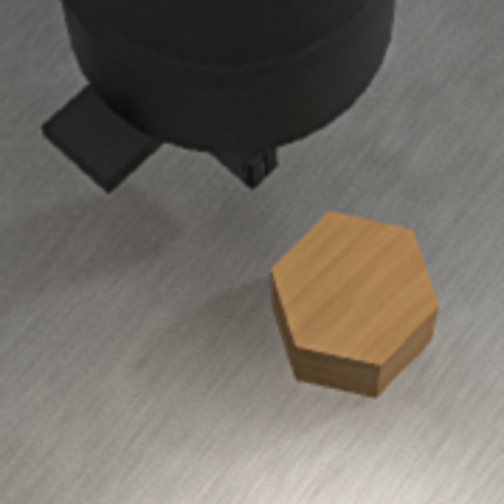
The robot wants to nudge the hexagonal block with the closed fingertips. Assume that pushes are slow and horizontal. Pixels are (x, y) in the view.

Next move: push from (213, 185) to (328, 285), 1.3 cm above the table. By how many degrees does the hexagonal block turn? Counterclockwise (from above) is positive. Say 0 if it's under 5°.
0
